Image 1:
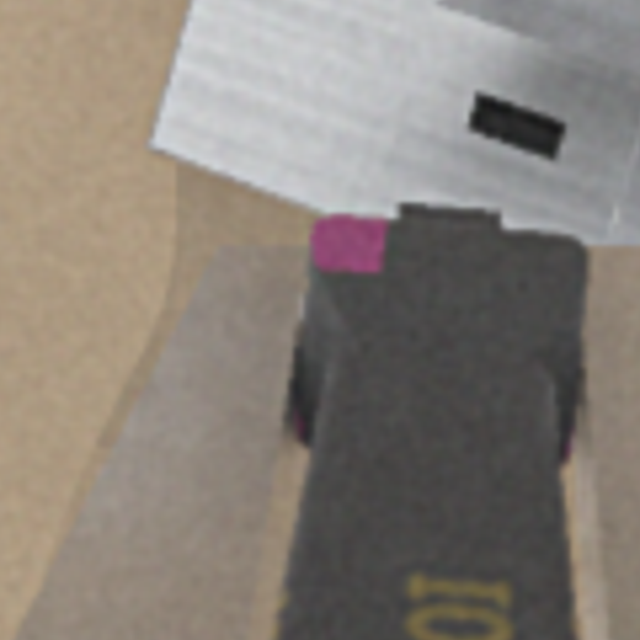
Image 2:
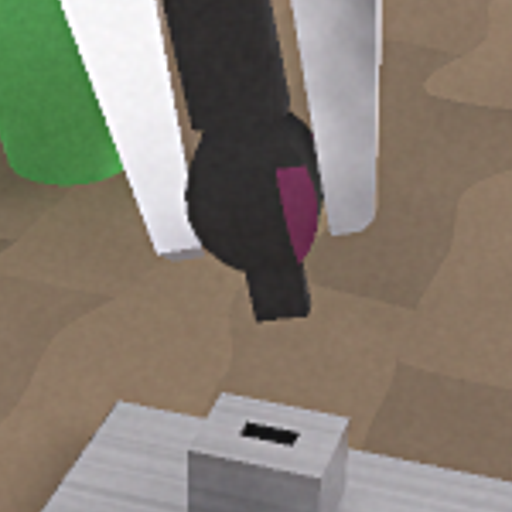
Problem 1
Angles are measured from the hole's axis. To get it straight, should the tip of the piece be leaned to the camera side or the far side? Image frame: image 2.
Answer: Lean it 4° to the far side.

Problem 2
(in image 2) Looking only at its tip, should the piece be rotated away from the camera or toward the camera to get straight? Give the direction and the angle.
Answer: Away from the camera, 4°

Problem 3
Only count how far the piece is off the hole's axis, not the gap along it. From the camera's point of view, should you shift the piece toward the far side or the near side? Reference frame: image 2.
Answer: The near side

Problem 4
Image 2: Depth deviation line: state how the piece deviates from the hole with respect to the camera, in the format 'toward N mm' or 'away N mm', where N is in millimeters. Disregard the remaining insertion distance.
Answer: away 2.1 mm

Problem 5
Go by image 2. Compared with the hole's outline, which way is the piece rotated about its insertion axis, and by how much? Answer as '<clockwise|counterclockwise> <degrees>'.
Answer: counterclockwise 11

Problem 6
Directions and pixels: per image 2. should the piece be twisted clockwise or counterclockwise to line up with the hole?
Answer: clockwise

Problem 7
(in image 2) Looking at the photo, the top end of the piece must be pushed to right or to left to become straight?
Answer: right

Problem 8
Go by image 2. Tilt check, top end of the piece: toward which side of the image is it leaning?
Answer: Left

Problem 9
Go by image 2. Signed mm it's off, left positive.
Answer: -1.0 mm

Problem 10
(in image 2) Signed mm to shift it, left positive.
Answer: 1.0 mm
